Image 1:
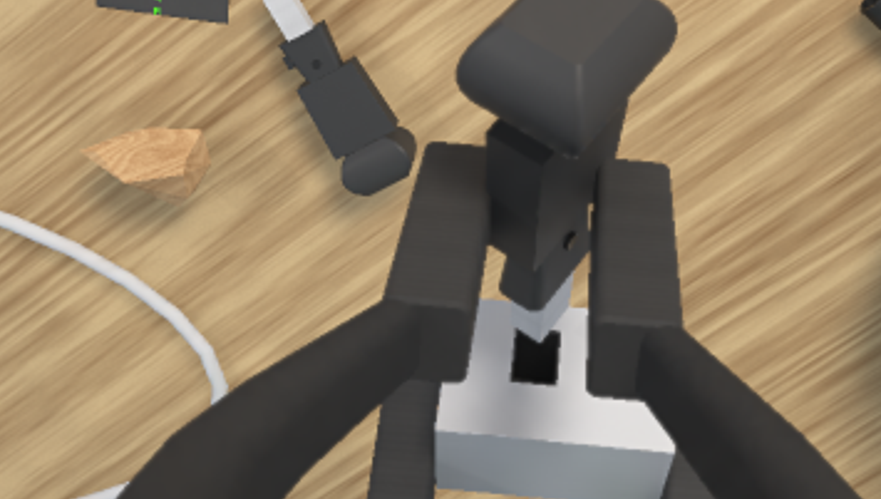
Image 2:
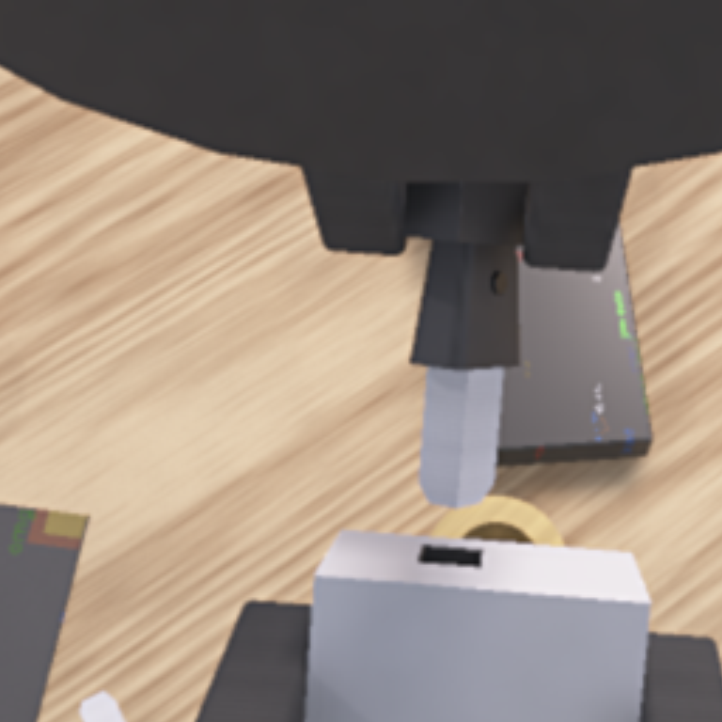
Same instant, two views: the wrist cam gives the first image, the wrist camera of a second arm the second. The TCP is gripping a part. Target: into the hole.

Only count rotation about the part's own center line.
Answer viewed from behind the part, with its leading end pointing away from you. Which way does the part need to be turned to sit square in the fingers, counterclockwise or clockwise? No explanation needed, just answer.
Counterclockwise

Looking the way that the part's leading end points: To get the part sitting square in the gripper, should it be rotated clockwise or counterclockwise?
Counterclockwise
